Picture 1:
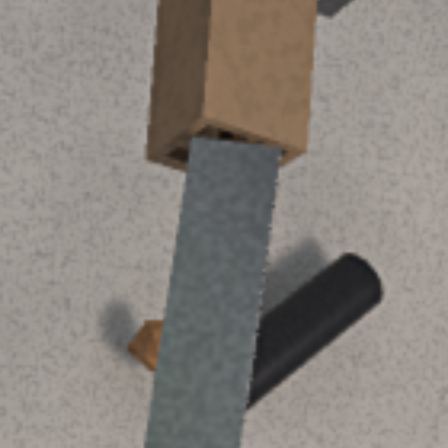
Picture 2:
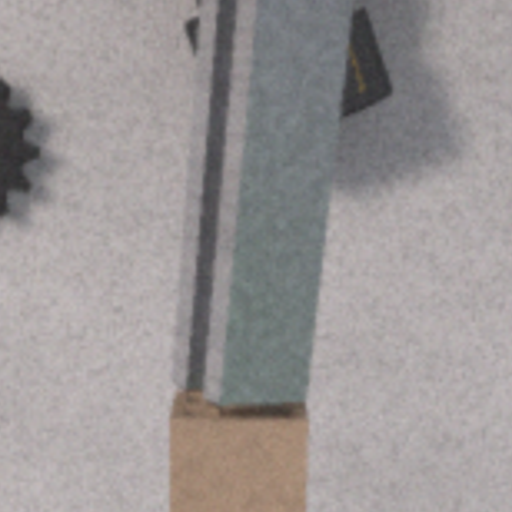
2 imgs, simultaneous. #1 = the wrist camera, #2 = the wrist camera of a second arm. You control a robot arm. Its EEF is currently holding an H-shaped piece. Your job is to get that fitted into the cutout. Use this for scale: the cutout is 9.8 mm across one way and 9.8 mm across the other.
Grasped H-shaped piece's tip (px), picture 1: (236, 160)
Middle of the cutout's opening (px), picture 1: (224, 155)
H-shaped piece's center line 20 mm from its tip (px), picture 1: (210, 335)
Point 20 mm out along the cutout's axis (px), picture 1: (211, 331)
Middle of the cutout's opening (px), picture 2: (239, 405)
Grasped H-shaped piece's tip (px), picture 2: (237, 396)
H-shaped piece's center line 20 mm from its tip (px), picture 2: (258, 176)
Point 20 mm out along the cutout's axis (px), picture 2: (242, 189)
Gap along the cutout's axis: 0.0014 m
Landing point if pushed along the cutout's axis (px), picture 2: (237, 410)
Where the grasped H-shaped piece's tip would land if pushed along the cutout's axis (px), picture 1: (237, 148)

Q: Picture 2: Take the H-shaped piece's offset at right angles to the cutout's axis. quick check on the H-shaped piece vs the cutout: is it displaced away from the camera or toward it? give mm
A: toward the camera, 2.4 mm

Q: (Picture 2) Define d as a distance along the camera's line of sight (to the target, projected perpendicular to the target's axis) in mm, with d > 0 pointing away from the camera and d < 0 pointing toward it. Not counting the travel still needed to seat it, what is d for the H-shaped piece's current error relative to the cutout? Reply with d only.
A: -2.4

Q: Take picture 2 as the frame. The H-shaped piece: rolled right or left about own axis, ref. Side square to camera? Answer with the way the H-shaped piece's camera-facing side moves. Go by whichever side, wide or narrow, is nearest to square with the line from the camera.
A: Right

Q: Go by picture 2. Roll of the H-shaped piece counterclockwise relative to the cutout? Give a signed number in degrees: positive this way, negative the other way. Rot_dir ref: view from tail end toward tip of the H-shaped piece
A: +30.5

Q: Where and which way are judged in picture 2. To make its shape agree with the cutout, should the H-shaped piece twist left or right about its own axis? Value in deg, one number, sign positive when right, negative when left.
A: -30.5

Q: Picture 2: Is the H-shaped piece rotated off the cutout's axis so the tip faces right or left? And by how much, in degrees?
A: 4.8° left

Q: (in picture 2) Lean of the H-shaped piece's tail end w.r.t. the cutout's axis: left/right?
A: Right

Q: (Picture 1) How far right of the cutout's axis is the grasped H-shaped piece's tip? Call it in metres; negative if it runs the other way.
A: +0.0013
